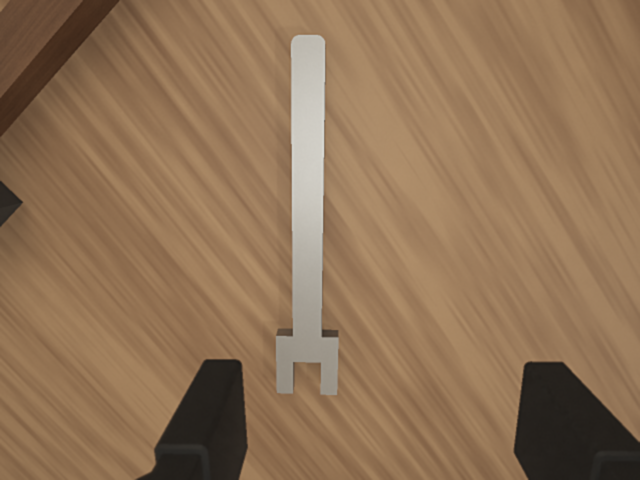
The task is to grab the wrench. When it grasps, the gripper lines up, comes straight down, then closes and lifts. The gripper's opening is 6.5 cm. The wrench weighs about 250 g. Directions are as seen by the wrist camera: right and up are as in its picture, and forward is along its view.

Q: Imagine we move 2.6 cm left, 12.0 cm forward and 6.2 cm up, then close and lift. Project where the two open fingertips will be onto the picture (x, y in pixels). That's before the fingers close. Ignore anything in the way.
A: (235, 198) and (359, 197)

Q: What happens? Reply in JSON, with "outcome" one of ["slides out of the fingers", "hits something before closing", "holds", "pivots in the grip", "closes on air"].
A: {"outcome": "holds"}
